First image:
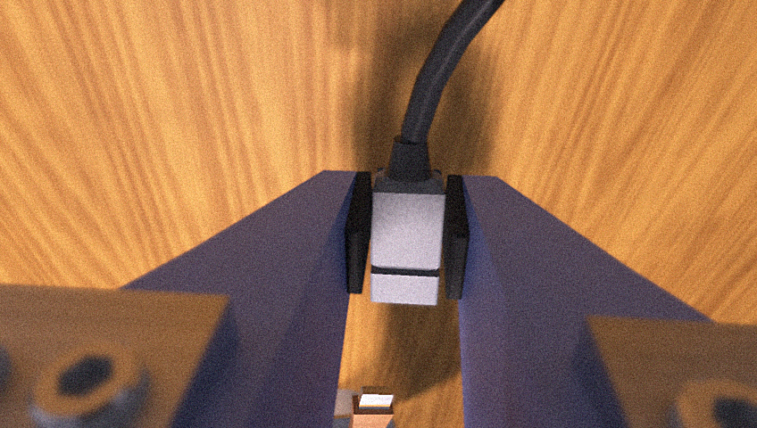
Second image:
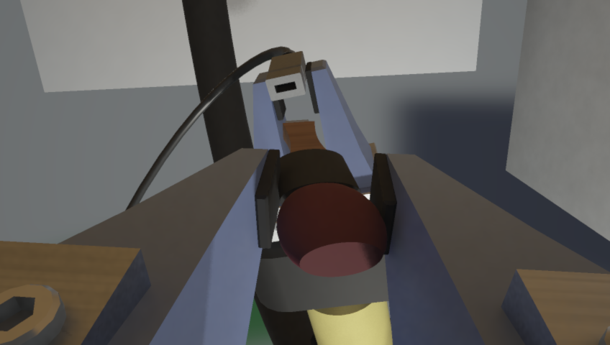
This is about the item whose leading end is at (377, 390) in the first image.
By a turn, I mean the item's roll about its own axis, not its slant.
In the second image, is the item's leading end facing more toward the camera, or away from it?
away
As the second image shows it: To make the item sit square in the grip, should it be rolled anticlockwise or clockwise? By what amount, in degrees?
2° clockwise
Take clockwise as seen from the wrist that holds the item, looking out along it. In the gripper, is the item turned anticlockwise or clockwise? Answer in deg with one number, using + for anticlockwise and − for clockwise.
2
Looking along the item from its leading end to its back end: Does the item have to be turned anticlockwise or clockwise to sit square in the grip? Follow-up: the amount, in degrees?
2° anticlockwise
